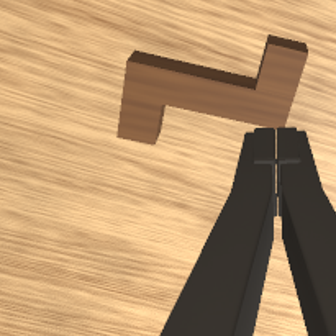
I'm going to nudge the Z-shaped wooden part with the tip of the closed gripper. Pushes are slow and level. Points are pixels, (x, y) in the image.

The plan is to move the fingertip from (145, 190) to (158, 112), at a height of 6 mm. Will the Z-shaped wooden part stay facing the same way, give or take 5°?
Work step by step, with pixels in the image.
In the image, it goes mostly up.
The center of mass is at (210, 91).
The push's line passes left of the center of mass.
Pushing up, left of the center of mass, turns it clockwise.
Answer: No.
